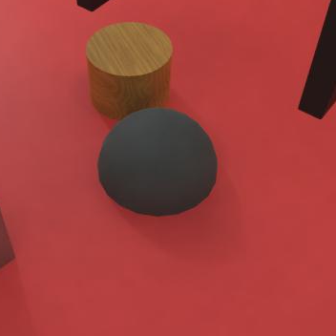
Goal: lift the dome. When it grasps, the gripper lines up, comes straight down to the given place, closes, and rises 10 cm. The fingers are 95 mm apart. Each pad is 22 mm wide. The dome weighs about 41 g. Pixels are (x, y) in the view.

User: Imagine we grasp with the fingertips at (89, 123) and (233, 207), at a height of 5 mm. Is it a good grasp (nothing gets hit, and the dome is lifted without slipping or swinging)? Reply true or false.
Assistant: true
